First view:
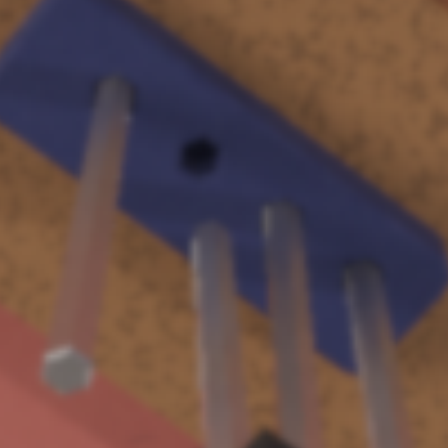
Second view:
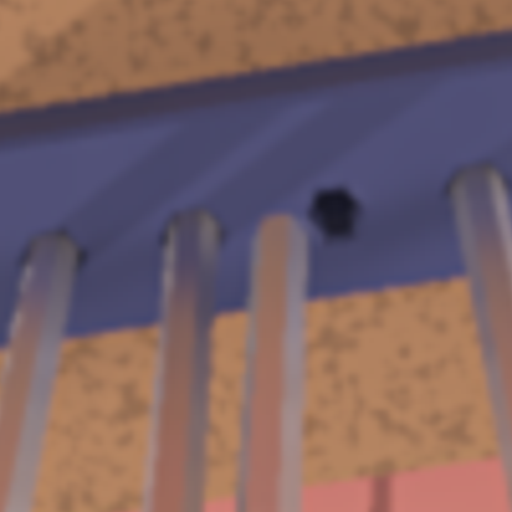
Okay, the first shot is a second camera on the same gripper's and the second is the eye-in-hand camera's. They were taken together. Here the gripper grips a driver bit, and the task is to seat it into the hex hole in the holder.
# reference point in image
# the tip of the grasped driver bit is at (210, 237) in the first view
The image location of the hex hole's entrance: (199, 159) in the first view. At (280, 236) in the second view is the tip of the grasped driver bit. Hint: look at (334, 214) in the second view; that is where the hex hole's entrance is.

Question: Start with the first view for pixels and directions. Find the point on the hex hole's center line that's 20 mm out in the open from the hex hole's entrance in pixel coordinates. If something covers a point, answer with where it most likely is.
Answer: (197, 221)
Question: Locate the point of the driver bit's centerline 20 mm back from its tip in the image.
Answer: (216, 309)
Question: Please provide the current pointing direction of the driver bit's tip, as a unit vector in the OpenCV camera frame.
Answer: [-0.04, -0.37, 0.93]
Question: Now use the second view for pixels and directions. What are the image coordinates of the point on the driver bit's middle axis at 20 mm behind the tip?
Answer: (275, 341)
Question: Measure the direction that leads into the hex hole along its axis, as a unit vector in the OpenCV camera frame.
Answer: [0.00, -0.38, 0.92]
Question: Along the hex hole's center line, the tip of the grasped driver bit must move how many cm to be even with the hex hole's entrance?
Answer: 1.15 cm
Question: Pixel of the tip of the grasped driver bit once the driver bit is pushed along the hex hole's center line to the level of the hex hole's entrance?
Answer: (279, 186)
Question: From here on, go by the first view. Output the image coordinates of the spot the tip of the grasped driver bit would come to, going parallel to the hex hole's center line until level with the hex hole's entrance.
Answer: (211, 201)
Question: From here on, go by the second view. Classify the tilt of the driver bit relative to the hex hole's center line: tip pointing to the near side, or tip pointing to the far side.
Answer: near side
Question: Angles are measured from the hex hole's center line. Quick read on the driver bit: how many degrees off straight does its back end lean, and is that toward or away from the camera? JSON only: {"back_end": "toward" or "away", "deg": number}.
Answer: {"back_end": "away", "deg": 1.6}
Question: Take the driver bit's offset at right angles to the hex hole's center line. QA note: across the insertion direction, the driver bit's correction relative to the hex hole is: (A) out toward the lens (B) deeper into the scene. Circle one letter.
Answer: B
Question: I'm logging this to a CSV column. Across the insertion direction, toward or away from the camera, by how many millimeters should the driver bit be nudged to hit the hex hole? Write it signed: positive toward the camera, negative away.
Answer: -2.8
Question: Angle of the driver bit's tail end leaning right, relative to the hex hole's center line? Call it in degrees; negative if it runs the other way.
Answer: -1.3
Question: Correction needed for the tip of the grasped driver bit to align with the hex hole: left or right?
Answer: right
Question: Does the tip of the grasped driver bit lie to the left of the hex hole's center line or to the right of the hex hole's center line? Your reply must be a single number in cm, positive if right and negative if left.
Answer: -0.48
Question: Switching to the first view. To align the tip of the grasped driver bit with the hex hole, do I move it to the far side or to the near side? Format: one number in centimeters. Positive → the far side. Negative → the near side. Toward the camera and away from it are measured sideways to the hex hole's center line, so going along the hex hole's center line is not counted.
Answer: -0.53
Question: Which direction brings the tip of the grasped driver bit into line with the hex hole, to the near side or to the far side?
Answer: near side
